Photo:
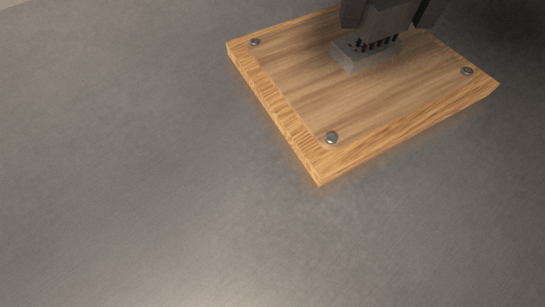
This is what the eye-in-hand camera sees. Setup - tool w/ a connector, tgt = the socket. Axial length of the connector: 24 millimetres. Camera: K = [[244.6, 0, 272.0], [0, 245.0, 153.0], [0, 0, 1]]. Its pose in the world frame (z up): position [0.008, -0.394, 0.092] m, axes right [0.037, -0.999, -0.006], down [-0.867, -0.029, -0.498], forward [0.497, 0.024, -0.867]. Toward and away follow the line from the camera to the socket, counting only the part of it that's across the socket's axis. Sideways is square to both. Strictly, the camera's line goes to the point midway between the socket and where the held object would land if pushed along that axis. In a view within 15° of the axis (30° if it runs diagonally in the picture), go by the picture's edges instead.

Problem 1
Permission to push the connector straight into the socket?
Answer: No. Roll the connector 2 degrees counterclockwise, as seen from its tail end. Shift the connector 4.3 mm left and 3.2 mm to the far side. Then push it straight in.
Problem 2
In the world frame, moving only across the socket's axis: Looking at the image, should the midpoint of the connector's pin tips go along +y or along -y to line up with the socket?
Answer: +y
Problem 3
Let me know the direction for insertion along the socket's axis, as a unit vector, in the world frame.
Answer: [0.00, 0.00, -1.00]
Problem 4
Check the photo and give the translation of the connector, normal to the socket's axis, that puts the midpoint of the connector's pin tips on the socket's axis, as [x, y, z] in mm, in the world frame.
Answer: [4.6, 2.8, 0.0]
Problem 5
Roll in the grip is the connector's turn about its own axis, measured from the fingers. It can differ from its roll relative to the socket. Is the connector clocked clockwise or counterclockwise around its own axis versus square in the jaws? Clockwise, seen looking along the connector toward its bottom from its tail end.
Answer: Counterclockwise
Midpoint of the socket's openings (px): (367, 41)
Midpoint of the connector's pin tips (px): (375, 43)
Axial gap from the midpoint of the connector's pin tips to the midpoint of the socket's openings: 2.2 mm
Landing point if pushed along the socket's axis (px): (374, 47)
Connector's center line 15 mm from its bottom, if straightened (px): (386, 16)
